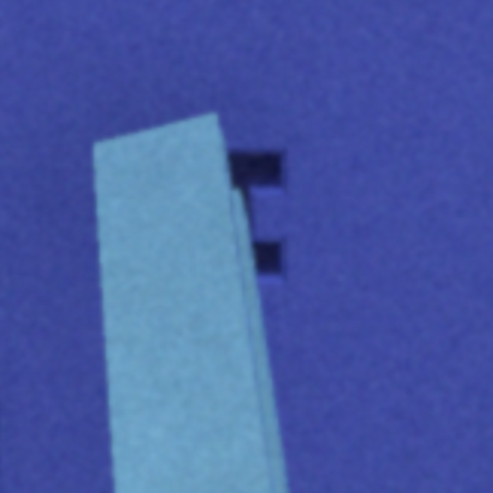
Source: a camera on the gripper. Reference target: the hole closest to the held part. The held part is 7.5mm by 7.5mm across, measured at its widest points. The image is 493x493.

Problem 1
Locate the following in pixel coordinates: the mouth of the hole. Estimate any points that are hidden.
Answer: [217, 216]
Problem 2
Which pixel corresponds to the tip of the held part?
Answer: [170, 176]
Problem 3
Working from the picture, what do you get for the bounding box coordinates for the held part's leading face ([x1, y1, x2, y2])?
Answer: [98, 112, 241, 238]
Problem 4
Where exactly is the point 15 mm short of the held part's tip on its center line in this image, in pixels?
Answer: [186, 323]
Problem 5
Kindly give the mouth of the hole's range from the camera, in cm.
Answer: 15.4 cm
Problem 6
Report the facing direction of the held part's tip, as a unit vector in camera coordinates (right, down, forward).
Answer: [-0.08, -0.56, 0.82]
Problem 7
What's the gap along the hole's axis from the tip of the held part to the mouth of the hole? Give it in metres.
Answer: Can't tell exactly when looking along the axis: probably 0.0000 to 0.0120 m. A look from the side would settle it.
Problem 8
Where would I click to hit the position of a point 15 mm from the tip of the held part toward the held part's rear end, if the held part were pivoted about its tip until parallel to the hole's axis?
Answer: [164, 232]
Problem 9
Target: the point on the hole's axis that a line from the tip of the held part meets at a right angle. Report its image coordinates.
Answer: [217, 227]
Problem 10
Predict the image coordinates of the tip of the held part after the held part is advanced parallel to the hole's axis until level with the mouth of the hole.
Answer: [171, 166]
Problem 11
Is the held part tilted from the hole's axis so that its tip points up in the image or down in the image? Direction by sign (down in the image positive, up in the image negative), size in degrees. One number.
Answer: -21
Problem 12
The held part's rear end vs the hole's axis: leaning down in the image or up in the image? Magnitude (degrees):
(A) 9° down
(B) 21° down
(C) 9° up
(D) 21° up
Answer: B
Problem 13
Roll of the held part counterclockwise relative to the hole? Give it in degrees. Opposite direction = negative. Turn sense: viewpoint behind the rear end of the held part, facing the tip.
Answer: 15
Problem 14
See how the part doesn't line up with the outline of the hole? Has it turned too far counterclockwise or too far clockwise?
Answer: counterclockwise
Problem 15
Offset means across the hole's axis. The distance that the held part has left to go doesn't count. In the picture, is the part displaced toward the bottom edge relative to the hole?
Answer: No
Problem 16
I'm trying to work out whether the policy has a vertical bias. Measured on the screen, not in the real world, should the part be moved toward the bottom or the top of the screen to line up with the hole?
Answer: Bottom
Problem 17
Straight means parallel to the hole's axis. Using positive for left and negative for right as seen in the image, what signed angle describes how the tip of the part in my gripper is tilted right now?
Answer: 4°
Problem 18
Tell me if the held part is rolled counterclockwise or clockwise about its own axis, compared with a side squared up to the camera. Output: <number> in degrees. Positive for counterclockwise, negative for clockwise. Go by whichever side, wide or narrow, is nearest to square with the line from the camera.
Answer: 10
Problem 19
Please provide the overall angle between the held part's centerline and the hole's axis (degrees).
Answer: 21
